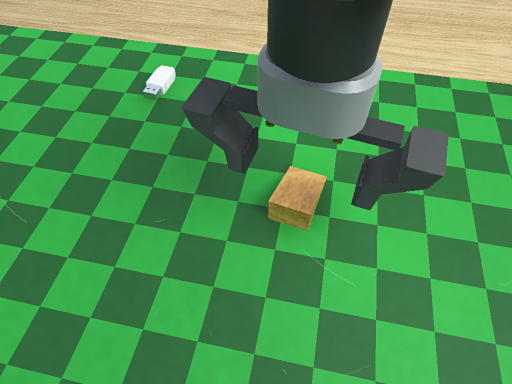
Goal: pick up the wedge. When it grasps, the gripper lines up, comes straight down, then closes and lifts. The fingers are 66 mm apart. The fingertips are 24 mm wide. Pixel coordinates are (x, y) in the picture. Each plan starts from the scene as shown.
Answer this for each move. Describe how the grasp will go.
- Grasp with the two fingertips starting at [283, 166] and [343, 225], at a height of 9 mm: It slips out of the fingers as they lift.
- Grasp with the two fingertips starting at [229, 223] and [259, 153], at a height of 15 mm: The fingers miss it, and close on air.
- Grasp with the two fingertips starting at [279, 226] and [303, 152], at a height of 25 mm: The fingers miss it, and close on air.
